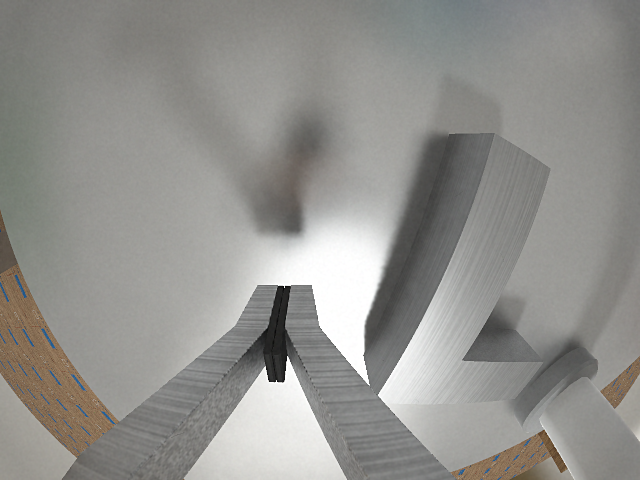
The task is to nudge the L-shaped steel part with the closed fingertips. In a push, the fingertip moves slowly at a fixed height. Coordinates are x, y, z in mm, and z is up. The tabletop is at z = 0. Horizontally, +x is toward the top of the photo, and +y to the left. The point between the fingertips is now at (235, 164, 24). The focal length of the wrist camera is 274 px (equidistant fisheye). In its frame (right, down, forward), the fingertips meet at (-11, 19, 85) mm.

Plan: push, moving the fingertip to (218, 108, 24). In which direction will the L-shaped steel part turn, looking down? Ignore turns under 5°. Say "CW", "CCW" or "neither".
neither
